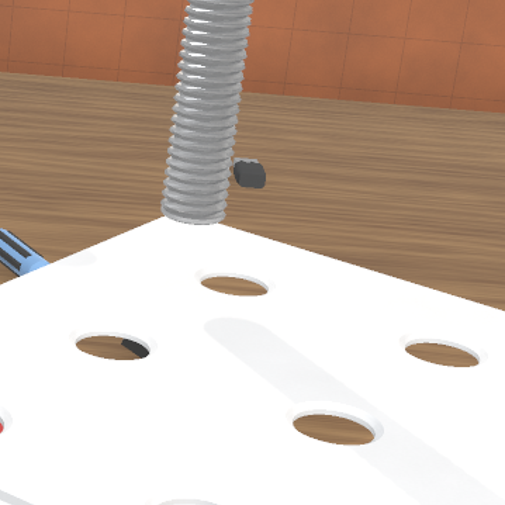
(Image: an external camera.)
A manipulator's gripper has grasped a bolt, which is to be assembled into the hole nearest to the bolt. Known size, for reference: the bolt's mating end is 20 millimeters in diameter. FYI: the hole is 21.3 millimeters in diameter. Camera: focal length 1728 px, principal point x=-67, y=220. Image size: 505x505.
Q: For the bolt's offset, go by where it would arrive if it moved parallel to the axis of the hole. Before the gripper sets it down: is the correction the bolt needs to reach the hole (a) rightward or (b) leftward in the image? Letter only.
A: a
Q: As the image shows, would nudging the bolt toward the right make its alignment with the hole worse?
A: No
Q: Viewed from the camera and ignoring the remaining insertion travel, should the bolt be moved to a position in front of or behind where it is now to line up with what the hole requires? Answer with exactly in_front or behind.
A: behind
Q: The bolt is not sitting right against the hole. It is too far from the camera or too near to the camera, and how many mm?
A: Too near to the camera, by 13.7 mm.
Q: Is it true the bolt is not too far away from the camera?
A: Yes
